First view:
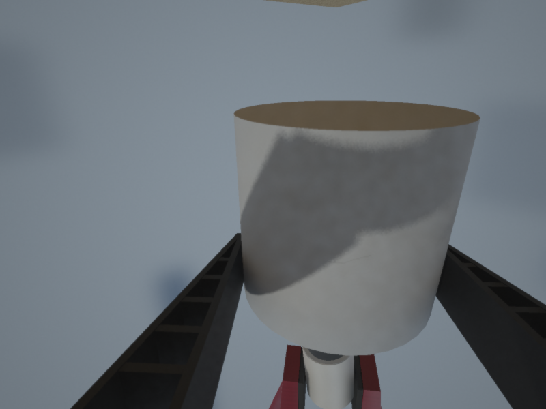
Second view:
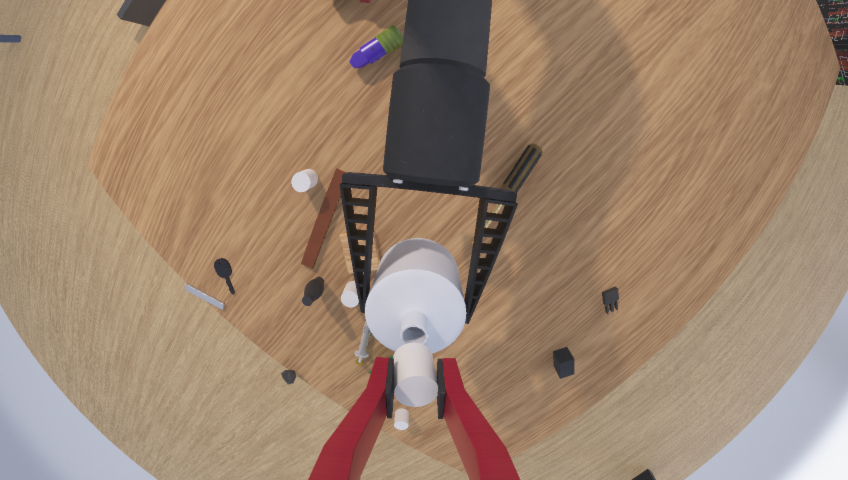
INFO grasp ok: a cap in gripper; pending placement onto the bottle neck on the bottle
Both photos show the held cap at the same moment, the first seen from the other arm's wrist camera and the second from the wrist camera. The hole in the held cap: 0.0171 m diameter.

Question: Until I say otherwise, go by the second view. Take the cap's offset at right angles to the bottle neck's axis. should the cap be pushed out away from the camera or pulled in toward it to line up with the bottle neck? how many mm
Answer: pulled in toward the camera, 4.8 mm
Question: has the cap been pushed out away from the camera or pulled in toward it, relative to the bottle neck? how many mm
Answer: pushed out away from the camera, 4.8 mm
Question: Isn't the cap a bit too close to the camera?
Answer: No
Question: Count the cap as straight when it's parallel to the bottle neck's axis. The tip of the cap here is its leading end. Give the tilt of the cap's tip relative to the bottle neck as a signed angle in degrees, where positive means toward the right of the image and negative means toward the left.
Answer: -6°
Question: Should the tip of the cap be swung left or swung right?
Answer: It should be swung right.
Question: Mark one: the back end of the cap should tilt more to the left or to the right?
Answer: left
